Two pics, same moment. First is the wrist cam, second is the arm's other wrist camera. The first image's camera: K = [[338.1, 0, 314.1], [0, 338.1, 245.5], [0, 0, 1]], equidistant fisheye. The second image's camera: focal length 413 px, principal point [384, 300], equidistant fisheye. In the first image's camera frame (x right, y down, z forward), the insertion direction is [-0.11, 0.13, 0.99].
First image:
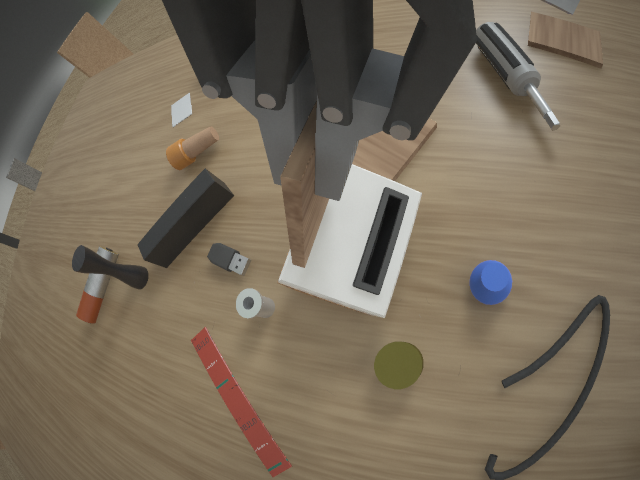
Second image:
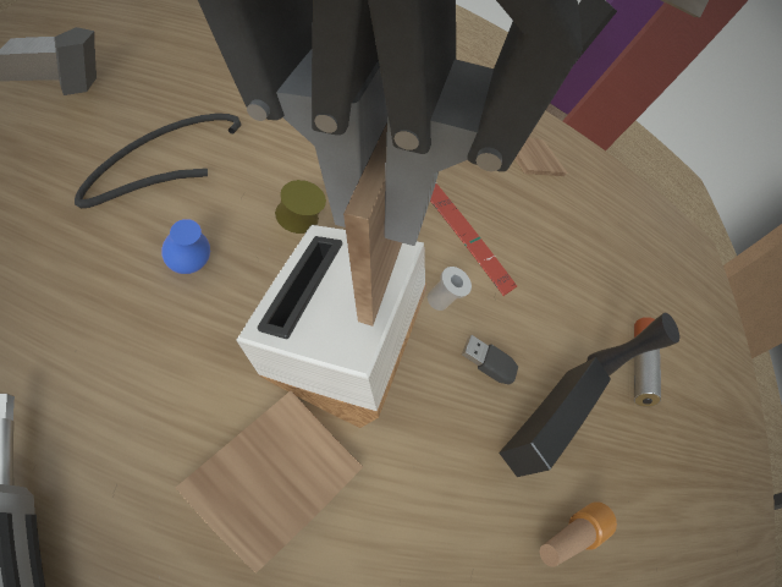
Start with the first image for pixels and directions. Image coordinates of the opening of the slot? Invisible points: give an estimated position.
[383, 239]
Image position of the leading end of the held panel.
[314, 221]
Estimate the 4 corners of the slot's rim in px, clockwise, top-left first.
[389, 194], [401, 199], [375, 285], [362, 281]
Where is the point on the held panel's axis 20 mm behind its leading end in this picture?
[315, 198]
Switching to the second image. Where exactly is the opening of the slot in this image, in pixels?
[301, 280]
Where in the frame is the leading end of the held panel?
[385, 269]
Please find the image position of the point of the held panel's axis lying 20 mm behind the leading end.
[385, 240]
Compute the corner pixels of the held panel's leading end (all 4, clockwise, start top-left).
[395, 220], [409, 223], [373, 326], [357, 322]
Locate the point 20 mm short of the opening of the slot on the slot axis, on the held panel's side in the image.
[288, 243]
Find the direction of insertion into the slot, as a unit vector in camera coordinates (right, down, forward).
[0.09, 0.64, 0.77]
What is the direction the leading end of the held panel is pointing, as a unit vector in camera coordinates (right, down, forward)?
[-0.01, 0.40, 0.92]
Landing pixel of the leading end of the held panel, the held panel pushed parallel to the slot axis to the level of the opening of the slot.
[387, 285]
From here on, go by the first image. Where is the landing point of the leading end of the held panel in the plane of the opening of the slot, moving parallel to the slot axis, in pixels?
[312, 225]
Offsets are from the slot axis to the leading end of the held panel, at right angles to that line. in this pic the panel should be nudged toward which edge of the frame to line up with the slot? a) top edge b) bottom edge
b
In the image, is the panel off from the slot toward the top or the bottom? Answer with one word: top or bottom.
top
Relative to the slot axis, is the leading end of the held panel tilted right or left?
Right
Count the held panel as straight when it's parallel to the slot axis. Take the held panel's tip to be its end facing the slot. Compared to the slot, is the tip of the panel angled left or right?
Right.
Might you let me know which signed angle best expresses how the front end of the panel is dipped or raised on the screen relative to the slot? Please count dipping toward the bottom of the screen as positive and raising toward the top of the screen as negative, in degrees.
+16°
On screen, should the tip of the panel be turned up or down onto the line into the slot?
up
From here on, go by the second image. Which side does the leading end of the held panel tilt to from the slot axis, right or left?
Left
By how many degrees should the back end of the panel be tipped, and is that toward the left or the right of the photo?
2°, toward the left.
